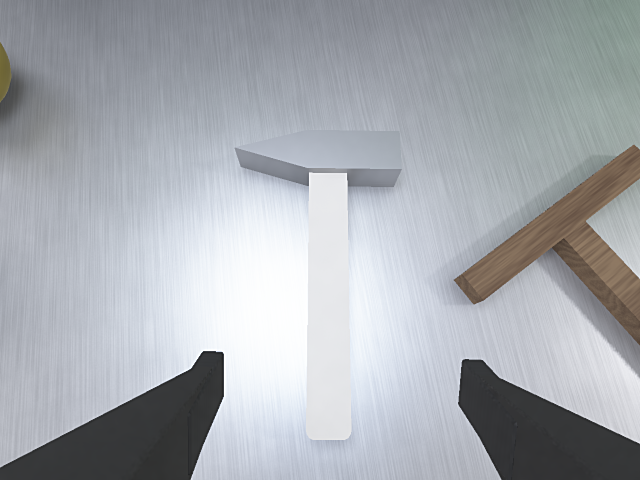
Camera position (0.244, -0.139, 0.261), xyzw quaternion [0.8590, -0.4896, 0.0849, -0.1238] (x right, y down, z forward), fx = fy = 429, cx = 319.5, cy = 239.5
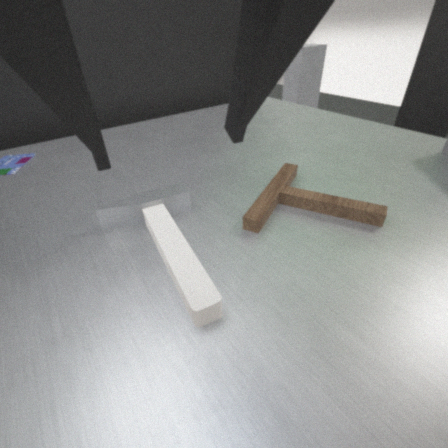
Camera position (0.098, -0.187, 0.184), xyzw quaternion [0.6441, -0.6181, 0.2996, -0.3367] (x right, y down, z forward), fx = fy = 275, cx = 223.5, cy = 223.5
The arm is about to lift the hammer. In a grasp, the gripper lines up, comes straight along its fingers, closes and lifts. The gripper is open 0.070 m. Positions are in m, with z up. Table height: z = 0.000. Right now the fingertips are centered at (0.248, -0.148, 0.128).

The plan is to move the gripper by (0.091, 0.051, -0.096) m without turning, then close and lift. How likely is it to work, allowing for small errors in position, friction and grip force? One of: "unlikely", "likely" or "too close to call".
unlikely

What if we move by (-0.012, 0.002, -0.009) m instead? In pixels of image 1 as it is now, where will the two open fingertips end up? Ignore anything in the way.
(202, 405) and (427, 412)

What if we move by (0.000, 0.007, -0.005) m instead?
(208, 362) and (433, 369)

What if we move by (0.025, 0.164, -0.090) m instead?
(37, 178) and (162, 183)

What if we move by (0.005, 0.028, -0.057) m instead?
(202, 330) and (362, 335)

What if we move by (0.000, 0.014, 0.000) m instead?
(185, 350) and (417, 357)

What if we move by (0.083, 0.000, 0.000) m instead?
(359, 159) and (558, 166)

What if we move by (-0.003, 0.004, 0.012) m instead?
(196, 377) and (456, 385)
